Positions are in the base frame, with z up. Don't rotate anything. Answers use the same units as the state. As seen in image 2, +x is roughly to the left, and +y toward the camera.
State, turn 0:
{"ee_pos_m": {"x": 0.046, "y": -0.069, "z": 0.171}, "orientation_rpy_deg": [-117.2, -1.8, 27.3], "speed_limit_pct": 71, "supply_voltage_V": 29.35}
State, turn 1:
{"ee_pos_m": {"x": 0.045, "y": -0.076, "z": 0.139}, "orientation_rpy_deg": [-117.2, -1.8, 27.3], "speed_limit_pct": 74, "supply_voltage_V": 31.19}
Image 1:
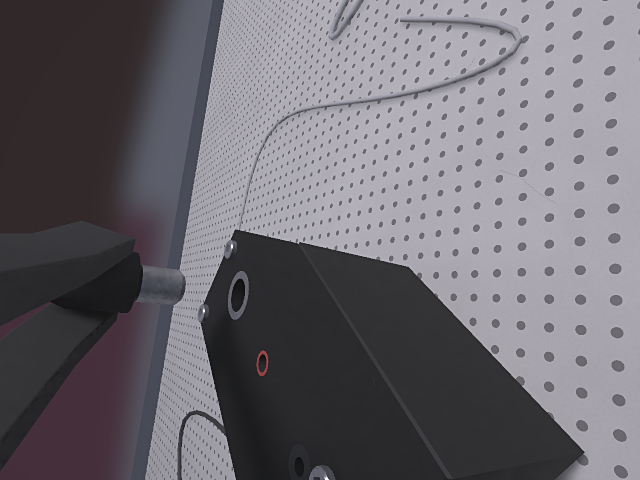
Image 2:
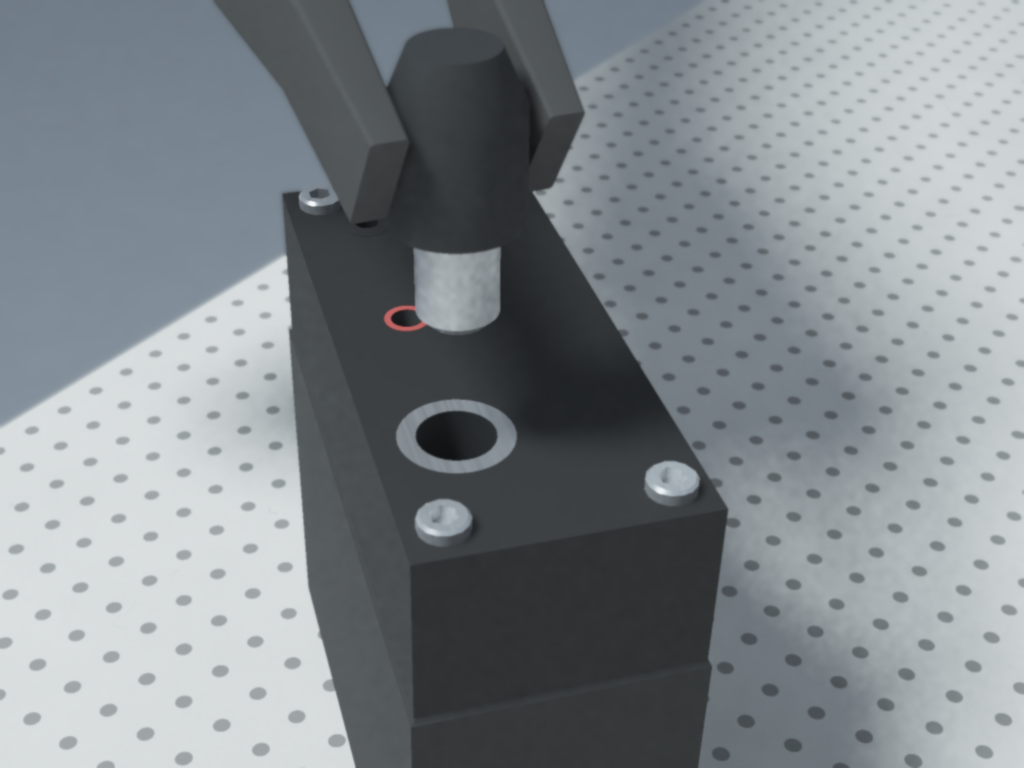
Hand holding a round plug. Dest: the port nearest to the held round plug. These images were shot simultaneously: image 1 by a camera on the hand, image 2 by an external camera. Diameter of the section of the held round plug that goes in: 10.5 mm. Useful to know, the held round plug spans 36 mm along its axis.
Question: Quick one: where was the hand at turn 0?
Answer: {"x": 0.046, "y": -0.069, "z": 0.171}
